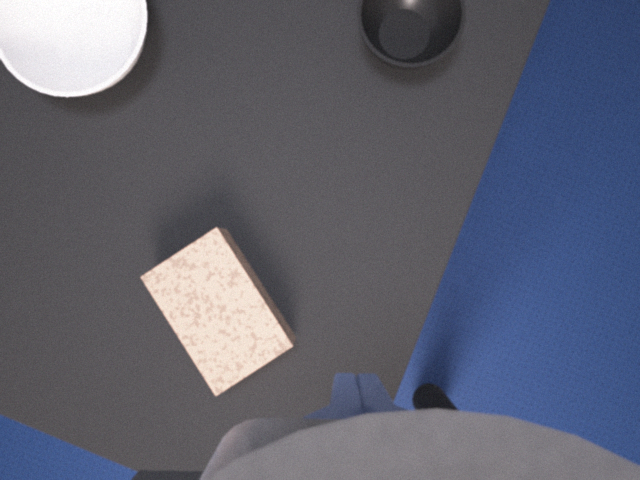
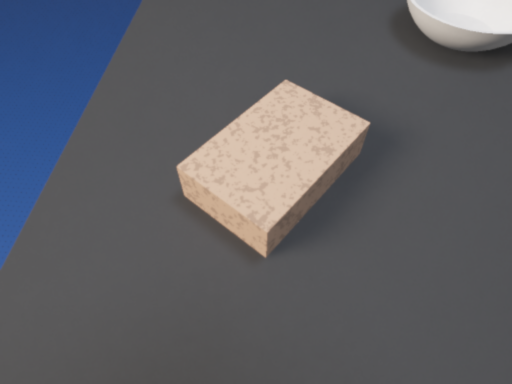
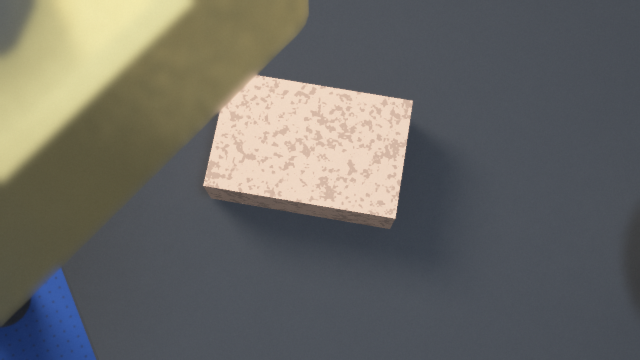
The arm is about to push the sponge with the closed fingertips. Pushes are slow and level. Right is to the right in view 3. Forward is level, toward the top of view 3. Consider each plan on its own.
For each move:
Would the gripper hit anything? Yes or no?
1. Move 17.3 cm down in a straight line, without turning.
No
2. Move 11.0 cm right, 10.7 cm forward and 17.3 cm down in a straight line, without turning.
Yes
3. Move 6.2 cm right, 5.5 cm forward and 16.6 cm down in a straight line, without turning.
Yes
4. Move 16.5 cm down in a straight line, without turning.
No
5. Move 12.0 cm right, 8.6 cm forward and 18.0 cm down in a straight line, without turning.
Yes
